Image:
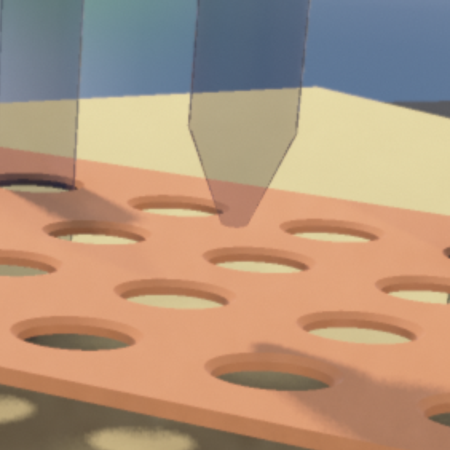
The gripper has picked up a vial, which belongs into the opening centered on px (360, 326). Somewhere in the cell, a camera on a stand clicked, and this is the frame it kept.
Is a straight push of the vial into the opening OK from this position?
Not yet. Swing the vial's top 6 degrees away from the camera, pivoting on its leading end. Move the vial 15.3 mm right and 3.0 mm away from the camera. Then push it straight in.
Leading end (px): x=234, y=223
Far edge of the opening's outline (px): x=360, y=313
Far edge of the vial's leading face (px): x=234, y=219
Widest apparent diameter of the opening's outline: 116 px
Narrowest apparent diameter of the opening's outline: 28 px
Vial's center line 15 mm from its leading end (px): x=245, y=91
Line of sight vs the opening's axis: 76 degrees
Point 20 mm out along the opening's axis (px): x=378, y=152
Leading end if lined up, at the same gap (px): x=370, y=228
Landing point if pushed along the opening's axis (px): x=226, y=322
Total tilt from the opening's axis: 6 degrees
